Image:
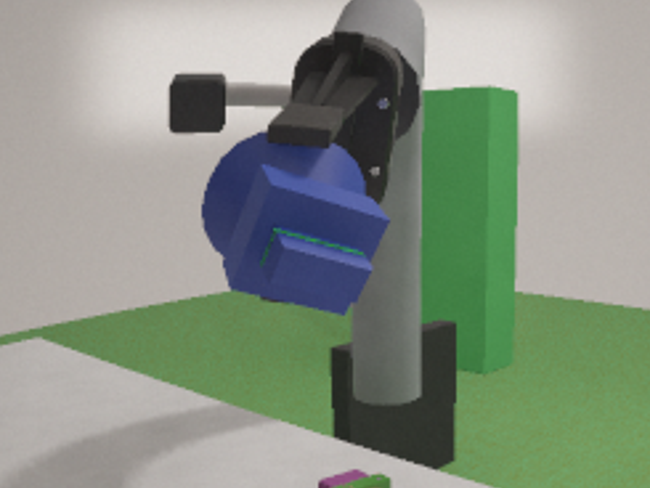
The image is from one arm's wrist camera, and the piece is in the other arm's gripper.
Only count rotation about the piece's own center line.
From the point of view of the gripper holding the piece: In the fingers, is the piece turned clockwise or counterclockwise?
counterclockwise
